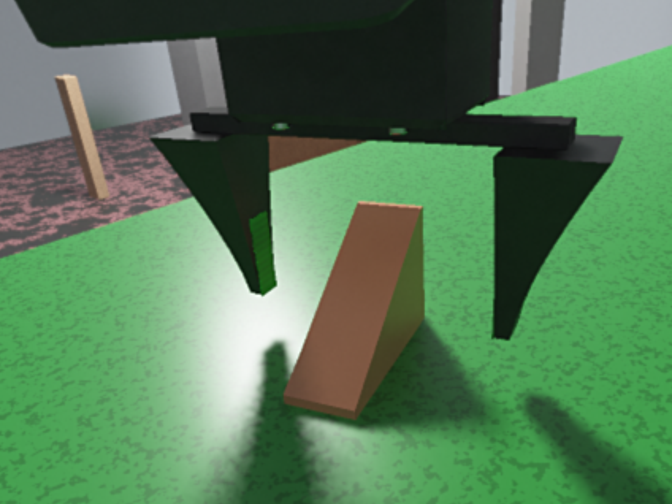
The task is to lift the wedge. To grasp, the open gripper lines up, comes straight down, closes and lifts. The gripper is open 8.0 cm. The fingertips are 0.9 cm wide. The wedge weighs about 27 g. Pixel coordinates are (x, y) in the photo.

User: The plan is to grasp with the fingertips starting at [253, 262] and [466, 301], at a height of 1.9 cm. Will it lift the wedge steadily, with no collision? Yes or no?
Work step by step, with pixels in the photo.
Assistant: Way in: clear.
The fingers overlap it by 1.5 cm from their tips.
Width at the pads: 2.2 cm
Once gripped, the pads press on it head-on.
Weight: about 27 g
Center of mass: [370, 304], 0.4 cm horizontally from the middle of where it's gripped
The pads can hold that.
Answer: Yes
